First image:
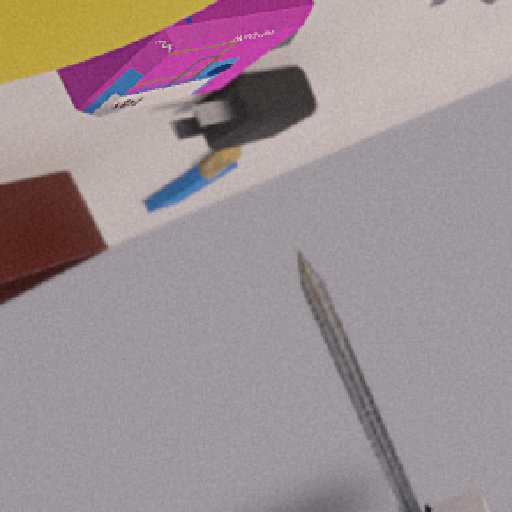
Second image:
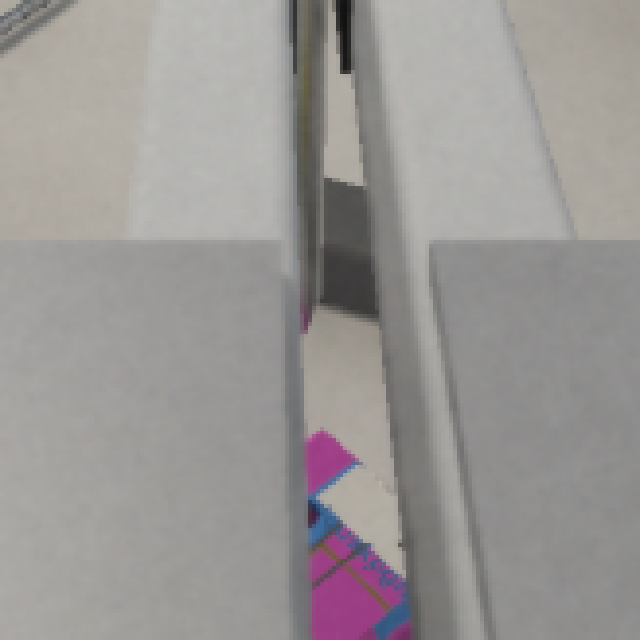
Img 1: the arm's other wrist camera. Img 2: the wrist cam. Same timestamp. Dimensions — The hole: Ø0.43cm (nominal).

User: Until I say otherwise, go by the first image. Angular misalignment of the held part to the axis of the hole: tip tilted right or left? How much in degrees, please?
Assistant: Right, 0.1°
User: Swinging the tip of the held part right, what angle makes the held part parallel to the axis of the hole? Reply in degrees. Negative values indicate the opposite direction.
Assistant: -0.1
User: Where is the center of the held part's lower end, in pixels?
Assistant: (297, 249)
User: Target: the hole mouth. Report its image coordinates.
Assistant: (219, 69)
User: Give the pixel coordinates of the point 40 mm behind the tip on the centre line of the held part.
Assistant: (393, 472)
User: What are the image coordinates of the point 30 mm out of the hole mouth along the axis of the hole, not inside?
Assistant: (304, 265)
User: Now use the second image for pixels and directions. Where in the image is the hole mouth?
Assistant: (301, 513)
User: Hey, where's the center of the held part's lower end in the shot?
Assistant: (304, 332)
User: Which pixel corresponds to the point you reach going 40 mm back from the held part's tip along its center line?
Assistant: (308, 28)
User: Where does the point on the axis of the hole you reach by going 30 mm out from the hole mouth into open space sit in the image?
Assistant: (304, 313)
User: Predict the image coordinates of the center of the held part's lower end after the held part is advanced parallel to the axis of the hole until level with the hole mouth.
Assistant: (301, 513)
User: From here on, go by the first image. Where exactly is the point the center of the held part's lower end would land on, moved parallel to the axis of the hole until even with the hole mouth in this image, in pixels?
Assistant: (219, 69)
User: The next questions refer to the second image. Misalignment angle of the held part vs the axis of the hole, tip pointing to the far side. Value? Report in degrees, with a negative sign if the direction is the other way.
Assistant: 0.2
